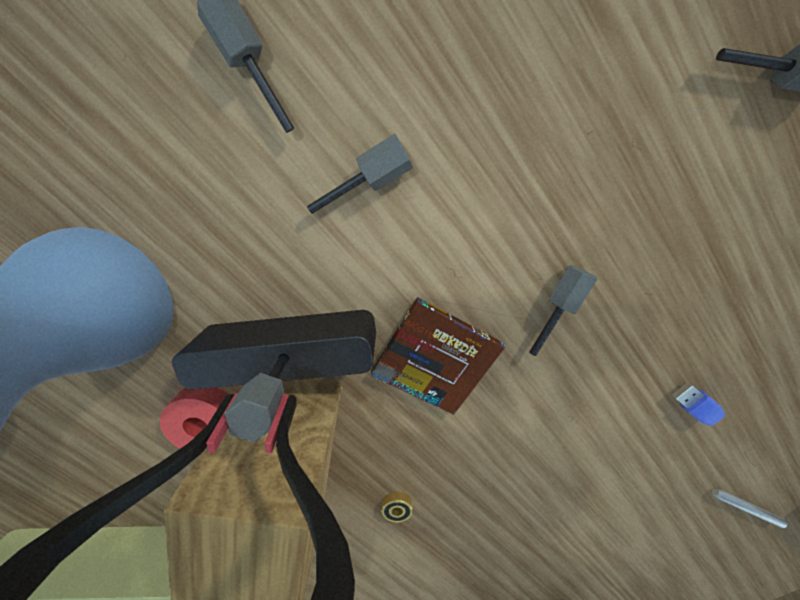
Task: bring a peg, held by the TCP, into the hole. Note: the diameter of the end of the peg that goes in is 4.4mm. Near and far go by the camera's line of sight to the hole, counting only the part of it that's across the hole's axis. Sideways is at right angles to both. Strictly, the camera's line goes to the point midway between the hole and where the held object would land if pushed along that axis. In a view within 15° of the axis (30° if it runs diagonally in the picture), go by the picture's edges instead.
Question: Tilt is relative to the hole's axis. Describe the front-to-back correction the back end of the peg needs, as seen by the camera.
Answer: Leaning away from the camera
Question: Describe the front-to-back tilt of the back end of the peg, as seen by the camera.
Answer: Leaning toward the camera
